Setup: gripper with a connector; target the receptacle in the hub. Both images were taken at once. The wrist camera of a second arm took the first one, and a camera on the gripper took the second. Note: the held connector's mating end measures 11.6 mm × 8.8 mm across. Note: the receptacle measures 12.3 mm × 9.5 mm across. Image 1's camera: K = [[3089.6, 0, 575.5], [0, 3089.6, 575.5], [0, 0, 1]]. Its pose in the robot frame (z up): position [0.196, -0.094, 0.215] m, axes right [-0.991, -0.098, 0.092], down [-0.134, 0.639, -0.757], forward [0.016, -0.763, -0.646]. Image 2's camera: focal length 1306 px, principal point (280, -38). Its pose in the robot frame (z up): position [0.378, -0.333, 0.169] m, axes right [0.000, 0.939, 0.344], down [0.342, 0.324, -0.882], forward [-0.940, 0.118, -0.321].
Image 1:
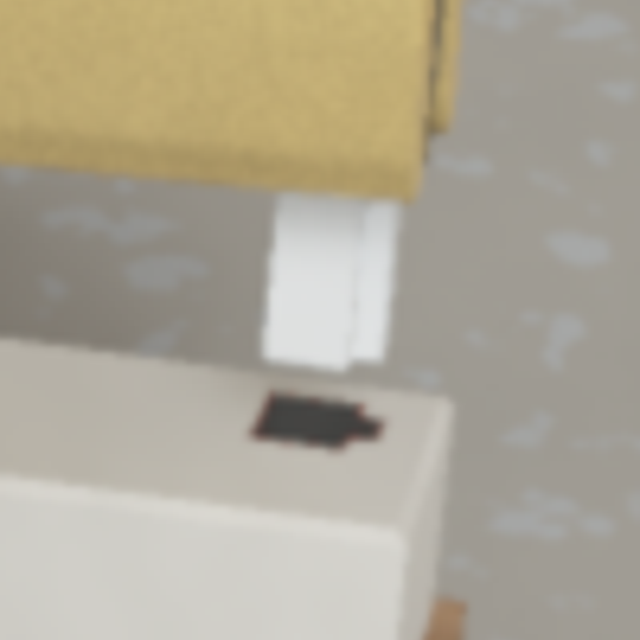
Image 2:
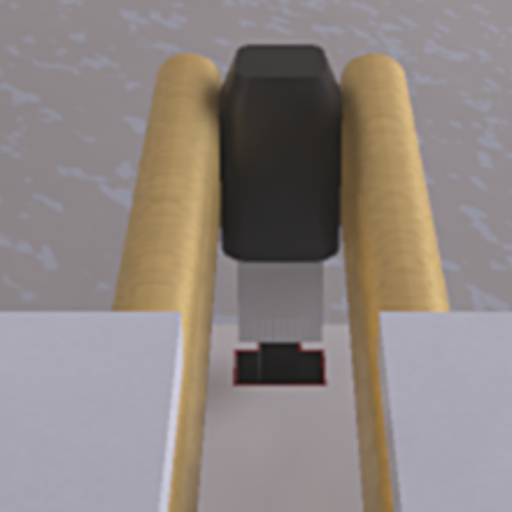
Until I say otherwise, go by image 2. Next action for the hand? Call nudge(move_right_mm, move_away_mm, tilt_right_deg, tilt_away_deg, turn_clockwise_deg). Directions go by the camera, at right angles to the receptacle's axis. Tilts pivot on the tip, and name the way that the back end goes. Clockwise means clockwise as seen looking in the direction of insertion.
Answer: nudge(-0.1, -0.1, 0, 0, 0)
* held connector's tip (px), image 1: (315, 346)
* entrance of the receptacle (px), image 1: (307, 421)
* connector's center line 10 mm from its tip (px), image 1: (326, 226)
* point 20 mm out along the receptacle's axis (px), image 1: (329, 182)
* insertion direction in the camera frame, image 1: [-0.12, 0.93, 0.34]
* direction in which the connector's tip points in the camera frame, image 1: [-0.12, 0.93, 0.34]
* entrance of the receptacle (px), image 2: (279, 367)
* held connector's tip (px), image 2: (280, 328)
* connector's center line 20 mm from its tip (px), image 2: (280, 203)
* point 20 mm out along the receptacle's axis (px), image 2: (279, 245)
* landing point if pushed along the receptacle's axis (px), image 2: (280, 366)
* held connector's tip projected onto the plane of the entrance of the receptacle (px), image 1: (308, 422)
